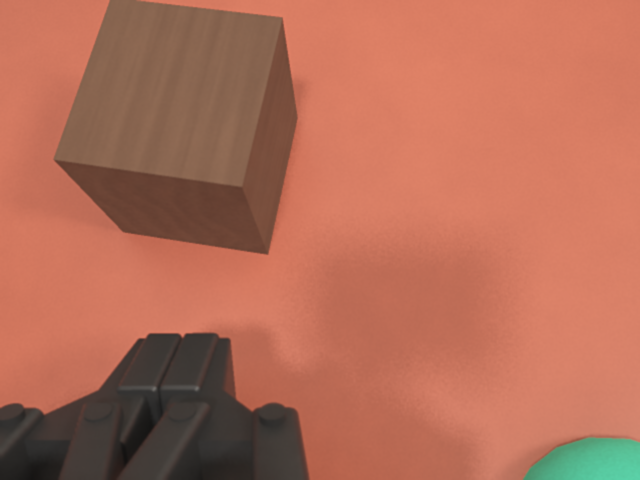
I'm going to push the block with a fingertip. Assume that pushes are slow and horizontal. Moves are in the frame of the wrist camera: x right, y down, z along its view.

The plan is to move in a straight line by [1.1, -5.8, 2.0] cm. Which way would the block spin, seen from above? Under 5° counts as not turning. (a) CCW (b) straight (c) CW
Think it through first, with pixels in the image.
The push goes from [188, 373] to [251, 123].
In the image, it goes mostly up.
The center of mass is at [195, 135]. Projected to the push's height, it's at [179, 102].
The push's line passes right of the center of mass.
Pushing up, right of the center of mass, turns it counterclockwise.
Answer: a
